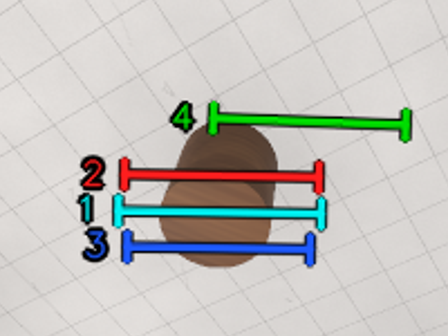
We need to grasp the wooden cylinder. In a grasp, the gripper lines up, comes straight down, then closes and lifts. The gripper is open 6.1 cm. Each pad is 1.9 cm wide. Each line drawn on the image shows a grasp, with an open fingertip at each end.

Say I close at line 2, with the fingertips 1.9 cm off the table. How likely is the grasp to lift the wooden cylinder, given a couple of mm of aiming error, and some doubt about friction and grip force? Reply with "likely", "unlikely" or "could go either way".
likely
